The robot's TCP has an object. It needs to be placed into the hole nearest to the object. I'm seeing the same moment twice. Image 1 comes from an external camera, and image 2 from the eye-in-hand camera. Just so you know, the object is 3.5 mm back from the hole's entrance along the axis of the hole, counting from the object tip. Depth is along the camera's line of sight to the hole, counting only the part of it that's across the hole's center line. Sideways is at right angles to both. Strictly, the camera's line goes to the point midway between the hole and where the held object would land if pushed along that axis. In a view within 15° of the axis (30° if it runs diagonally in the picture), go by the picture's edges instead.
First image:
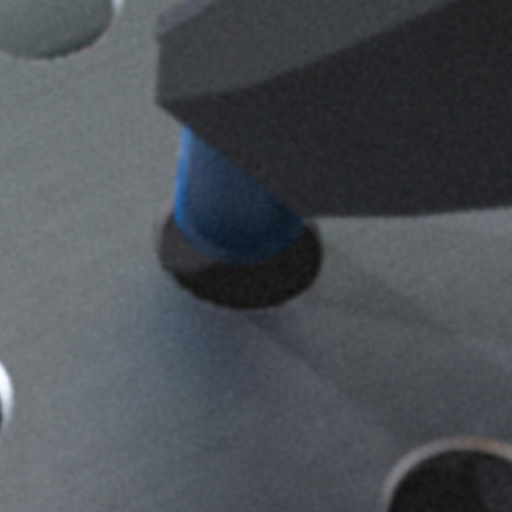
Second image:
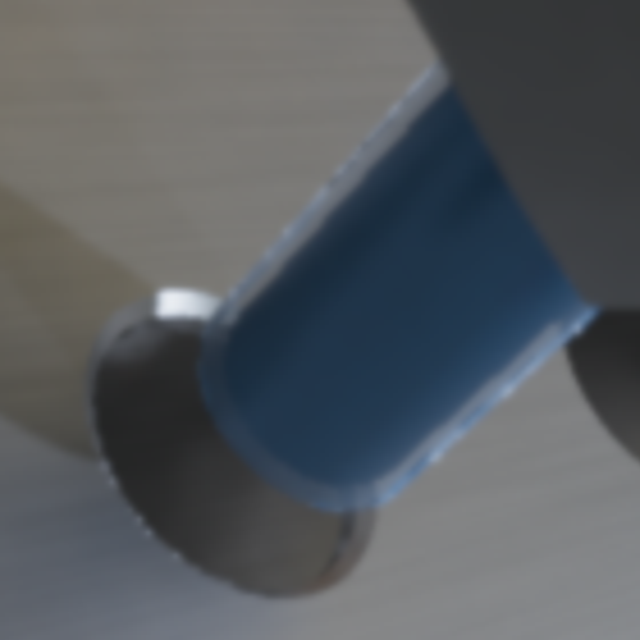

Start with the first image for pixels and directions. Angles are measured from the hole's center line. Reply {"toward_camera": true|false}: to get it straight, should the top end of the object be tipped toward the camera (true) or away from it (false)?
{"toward_camera": false}
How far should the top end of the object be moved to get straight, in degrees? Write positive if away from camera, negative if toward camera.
+7°
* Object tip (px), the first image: (237, 213)
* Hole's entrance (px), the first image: (243, 240)
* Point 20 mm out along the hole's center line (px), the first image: (267, 73)
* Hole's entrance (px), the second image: (239, 446)
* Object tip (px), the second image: (296, 415)
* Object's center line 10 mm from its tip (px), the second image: (433, 277)
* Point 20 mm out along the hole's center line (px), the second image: (520, 209)
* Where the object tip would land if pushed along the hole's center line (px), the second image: (254, 450)
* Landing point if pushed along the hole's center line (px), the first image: (234, 241)
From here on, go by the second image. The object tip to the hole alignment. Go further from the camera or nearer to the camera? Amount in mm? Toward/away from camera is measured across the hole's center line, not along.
Nearer, 0.5 mm
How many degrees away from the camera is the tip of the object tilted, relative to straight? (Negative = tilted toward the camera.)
-6°
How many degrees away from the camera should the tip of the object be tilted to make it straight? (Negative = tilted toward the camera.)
6°
